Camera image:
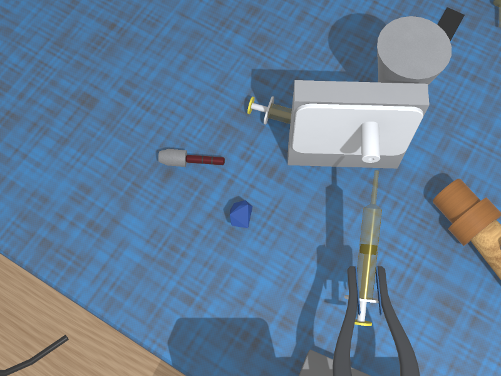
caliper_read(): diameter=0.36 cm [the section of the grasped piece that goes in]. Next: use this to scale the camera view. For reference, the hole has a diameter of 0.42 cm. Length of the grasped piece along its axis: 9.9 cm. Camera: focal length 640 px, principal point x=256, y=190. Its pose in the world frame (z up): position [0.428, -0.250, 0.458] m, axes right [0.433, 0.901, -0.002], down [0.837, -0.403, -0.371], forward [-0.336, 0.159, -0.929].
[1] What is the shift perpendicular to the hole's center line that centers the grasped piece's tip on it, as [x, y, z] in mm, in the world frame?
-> [-1.4, -2.8, -1.9]
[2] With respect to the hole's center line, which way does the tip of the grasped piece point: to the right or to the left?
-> Right
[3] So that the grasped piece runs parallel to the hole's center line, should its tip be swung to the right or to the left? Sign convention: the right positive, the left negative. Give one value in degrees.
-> -8
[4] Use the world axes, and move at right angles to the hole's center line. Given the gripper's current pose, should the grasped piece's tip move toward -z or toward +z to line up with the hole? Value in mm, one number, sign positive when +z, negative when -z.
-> -1.9
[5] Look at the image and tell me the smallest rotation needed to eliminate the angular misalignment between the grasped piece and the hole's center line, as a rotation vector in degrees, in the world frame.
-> [-9, -17, 5]
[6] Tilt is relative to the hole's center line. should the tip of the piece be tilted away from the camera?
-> yes
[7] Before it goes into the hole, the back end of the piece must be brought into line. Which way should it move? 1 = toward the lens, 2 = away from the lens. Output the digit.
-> 1
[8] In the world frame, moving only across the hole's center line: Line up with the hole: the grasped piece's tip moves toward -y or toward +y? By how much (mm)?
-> -y, 2.8 mm
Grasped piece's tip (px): x=376, y=170
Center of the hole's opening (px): x=370, y=159
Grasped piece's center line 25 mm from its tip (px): x=372, y=209
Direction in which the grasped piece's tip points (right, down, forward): [0.11, -0.99, 0.04]
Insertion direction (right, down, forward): [0.03, -0.93, 0.37]
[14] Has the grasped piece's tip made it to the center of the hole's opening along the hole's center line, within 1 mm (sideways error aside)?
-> No
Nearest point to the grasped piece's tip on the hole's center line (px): x=371, y=171
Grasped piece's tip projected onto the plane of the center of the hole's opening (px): x=376, y=158
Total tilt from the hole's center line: 20 degrees
